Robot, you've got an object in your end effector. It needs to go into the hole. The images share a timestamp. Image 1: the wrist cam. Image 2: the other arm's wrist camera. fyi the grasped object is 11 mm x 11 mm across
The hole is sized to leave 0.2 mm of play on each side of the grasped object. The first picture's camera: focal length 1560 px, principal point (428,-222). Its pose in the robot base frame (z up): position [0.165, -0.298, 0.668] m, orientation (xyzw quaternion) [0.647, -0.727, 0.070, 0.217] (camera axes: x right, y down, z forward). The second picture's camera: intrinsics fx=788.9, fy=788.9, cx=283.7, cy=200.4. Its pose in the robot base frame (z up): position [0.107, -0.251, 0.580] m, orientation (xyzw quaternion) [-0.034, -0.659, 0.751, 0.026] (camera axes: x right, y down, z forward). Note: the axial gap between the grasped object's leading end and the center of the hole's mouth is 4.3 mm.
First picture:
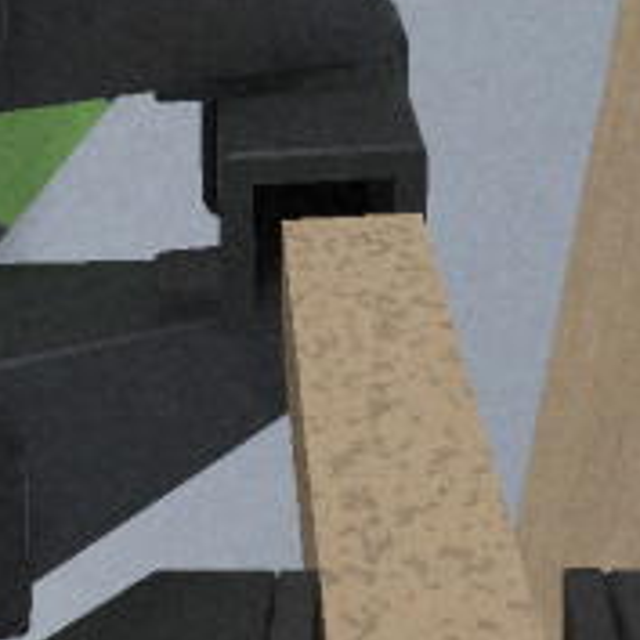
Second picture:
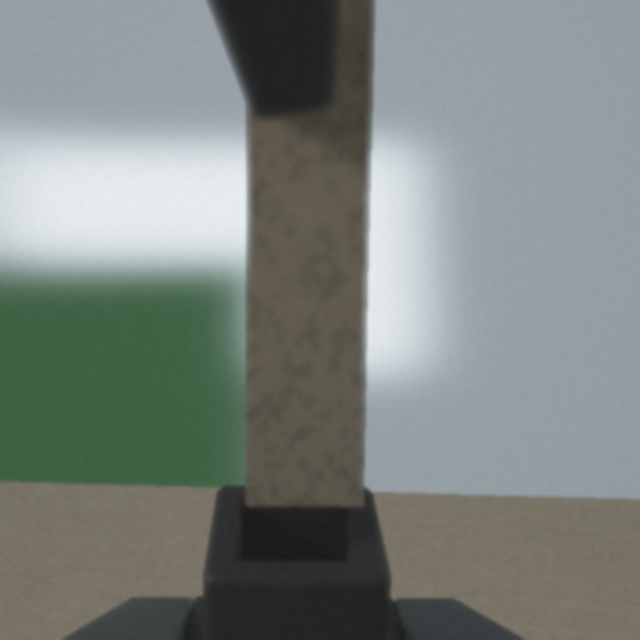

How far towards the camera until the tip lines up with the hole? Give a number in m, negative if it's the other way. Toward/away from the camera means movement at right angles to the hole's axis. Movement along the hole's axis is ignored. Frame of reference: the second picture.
0.0019
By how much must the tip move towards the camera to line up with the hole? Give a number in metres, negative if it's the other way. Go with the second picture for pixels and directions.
0.0019
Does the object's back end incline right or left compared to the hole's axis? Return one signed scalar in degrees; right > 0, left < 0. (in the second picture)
0
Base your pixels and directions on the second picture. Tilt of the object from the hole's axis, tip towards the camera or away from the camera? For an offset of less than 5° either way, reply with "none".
none
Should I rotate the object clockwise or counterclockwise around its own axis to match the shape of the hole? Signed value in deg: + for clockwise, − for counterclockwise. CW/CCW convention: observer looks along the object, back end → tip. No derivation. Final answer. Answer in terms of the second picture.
0
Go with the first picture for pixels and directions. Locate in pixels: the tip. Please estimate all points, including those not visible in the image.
(352,280)
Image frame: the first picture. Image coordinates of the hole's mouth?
(324,245)
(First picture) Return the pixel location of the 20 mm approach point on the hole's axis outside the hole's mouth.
(347,391)
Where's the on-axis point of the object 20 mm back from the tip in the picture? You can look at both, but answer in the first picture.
(380,437)
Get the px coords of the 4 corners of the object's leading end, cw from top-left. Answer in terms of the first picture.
(282,220), (421,212), (420,338), (283,347)
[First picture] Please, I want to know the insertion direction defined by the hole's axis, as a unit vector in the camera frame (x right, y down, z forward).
[-0.14, -0.21, 0.97]
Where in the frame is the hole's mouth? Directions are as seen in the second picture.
(295,526)
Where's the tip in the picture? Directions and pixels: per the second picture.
(303,477)
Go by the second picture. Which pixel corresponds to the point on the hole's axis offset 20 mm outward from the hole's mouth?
(297,331)
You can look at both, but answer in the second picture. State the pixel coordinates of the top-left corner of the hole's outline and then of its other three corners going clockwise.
(241,496), (348,497), (359,561), (234,560)
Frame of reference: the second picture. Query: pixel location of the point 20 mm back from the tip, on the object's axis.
(305,283)
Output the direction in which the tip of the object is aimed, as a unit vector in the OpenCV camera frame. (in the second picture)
[-0.01, 0.99, 0.14]
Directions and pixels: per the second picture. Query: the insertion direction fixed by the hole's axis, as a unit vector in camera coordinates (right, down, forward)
[-0.01, 0.99, 0.14]
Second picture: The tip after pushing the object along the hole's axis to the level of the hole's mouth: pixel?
(302,516)
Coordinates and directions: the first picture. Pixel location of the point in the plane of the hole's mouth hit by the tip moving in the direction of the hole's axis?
(347,253)
